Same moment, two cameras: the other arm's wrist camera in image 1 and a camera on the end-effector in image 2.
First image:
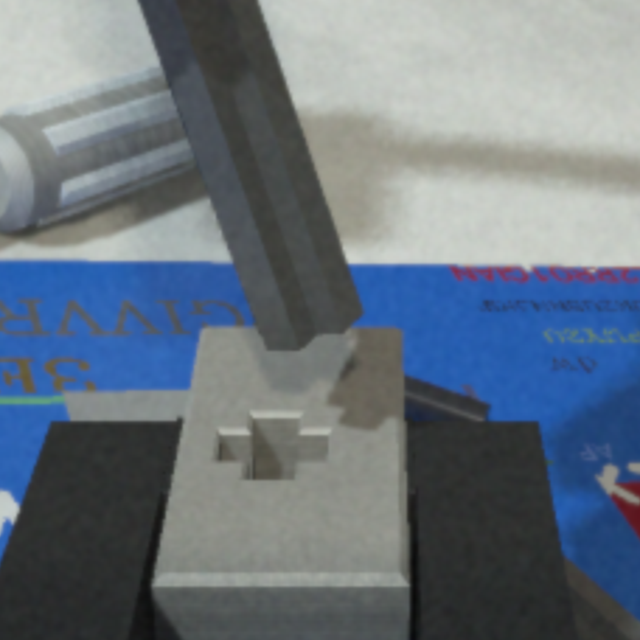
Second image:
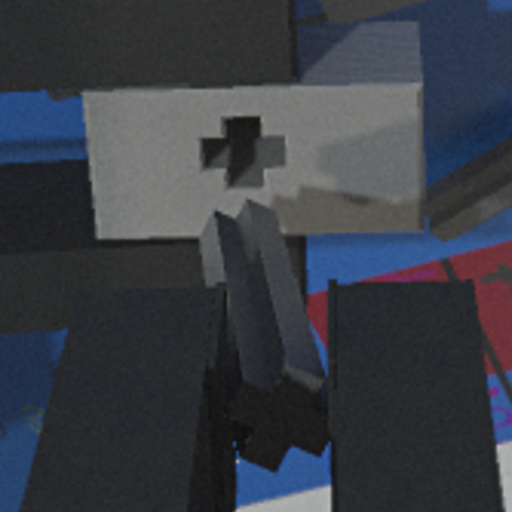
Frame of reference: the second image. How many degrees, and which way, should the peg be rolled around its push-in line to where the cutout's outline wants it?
30° counterclockwise.
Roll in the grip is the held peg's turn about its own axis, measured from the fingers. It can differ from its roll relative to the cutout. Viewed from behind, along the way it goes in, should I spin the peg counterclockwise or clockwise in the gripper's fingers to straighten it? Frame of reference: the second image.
counterclockwise
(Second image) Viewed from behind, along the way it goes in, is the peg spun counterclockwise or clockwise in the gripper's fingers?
clockwise
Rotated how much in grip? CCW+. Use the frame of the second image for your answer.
-29°
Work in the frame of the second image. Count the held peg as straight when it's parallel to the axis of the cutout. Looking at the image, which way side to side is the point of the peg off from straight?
Left
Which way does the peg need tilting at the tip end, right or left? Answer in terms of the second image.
Right
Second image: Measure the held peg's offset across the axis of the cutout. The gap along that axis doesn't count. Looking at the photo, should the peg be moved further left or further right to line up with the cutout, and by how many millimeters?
Further left, 0.7 mm
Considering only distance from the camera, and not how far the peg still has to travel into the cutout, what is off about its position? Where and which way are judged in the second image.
It is too far from the camera
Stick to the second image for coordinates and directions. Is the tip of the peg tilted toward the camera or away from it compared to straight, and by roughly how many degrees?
Away from the camera, 18°
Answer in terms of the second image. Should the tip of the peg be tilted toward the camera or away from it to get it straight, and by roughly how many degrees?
Toward the camera, 18°
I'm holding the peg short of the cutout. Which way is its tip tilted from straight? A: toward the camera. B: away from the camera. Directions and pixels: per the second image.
B
